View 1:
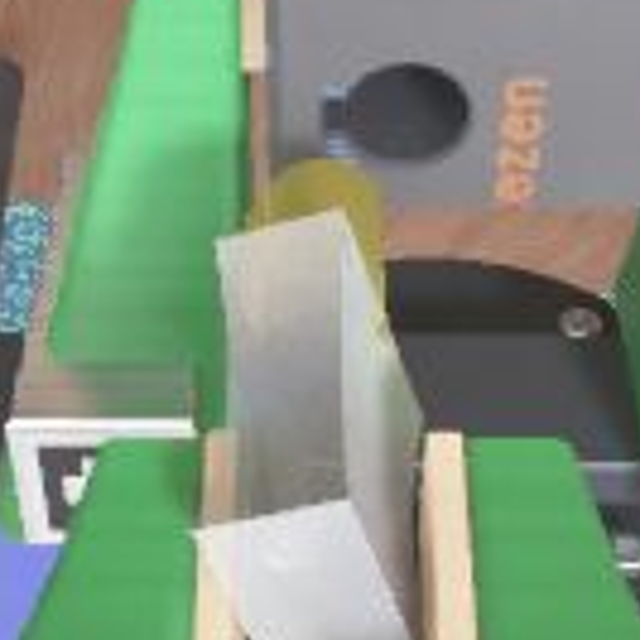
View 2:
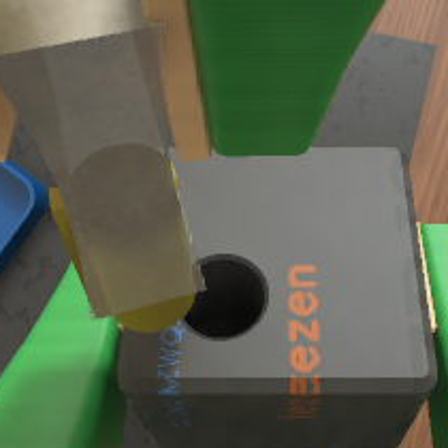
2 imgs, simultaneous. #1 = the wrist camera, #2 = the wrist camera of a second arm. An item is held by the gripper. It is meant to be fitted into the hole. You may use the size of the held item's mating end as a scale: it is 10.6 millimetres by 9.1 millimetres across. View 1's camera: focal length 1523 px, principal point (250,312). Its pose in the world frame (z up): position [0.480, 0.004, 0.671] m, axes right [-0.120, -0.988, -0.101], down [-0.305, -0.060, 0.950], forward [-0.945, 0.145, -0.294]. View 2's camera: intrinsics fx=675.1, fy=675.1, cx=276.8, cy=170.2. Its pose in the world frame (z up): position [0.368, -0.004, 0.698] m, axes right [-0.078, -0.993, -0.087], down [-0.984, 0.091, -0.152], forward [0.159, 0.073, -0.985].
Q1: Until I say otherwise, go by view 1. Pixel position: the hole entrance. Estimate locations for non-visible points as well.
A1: (405,118)
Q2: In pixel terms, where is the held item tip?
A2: (322,202)
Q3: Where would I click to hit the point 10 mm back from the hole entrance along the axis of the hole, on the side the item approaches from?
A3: (410,200)
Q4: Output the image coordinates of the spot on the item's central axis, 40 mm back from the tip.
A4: (325,603)
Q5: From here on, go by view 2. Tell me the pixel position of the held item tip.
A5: (152,295)
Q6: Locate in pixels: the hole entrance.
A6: (221,295)
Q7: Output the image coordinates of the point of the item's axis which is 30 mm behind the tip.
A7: (95,83)
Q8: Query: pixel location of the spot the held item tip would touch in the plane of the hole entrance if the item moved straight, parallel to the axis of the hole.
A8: (161,320)
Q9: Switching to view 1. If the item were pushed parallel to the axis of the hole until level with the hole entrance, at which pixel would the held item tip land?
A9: (322,148)
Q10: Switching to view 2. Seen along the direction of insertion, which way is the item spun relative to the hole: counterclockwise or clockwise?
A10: It's spun counterclockwise.
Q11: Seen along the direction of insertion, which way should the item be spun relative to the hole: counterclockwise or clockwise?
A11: It should be spun clockwise.
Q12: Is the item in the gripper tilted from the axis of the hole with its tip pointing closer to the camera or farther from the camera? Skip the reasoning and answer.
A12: closer
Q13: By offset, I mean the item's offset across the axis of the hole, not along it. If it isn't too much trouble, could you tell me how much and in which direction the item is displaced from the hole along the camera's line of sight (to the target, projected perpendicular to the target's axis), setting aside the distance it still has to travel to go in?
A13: 1.0 mm toward the camera
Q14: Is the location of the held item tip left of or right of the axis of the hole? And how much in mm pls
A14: left, 7.3 mm
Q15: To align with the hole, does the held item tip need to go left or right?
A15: right
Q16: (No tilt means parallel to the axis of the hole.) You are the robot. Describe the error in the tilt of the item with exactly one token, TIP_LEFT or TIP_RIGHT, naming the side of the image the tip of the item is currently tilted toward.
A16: TIP_LEFT
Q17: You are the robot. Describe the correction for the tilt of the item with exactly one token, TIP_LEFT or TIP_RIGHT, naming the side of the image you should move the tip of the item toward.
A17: TIP_RIGHT
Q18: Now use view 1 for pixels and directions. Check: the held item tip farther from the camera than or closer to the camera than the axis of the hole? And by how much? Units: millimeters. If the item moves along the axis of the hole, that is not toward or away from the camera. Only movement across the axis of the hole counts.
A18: farther, 2.8 mm
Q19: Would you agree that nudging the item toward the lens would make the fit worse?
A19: No
